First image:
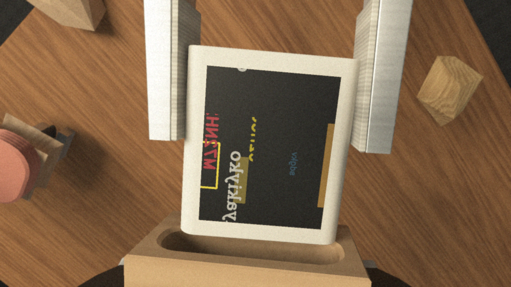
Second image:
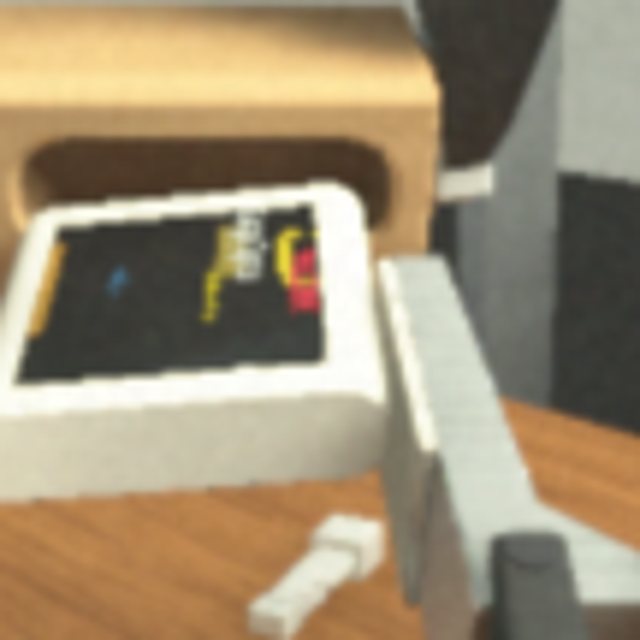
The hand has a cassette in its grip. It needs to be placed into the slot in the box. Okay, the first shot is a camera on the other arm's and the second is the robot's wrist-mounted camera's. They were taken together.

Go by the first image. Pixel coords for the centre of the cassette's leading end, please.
(258, 231)

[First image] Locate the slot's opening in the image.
(249, 242)

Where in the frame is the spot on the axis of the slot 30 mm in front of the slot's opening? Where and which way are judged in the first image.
(253, 143)

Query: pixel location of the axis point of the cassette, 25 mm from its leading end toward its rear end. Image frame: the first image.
(265, 154)

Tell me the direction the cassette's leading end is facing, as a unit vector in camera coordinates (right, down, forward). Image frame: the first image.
[-0.08, 0.98, 0.20]

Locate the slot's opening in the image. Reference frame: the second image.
(206, 195)

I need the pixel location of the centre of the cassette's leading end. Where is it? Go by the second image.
(191, 236)

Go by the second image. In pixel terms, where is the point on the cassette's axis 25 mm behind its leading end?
(183, 319)

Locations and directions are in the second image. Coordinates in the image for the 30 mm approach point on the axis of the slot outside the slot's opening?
(209, 304)

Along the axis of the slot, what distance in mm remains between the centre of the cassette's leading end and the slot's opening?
1.3 mm

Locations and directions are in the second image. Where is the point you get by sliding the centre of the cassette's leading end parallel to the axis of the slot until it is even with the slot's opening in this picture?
(191, 232)

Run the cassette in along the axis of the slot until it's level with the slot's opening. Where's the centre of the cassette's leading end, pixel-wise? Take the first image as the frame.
(258, 235)

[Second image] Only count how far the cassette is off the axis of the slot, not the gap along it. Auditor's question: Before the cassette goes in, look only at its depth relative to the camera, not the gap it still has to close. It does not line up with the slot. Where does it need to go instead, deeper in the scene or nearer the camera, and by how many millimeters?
Nearer the camera, 5.8 mm

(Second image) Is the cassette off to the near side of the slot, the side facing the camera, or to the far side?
far

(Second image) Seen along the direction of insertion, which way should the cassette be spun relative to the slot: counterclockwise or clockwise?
It should be spun clockwise.

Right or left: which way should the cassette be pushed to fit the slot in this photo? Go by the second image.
It should be pushed to the right.

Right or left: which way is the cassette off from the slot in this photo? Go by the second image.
It's off to the left.

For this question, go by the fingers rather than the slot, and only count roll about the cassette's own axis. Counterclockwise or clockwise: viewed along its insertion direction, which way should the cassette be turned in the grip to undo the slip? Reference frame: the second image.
It should be turned clockwise in the grip.

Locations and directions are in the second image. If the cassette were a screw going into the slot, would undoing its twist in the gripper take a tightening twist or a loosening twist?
It would take a tightening twist of 6.6 degrees.

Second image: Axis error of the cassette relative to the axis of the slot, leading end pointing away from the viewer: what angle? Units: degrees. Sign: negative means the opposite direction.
+3.2

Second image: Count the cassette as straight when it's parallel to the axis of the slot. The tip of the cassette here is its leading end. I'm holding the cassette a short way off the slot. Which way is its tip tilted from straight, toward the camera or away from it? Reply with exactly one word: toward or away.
away

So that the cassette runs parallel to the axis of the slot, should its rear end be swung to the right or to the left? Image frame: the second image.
Right

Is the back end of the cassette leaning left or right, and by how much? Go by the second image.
Left, 2.6°

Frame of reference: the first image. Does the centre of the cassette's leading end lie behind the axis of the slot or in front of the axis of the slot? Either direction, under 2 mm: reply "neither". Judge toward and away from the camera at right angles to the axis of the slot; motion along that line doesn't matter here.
Behind

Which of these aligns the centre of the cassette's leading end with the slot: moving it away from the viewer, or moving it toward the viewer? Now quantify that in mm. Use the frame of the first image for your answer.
5.6 mm toward
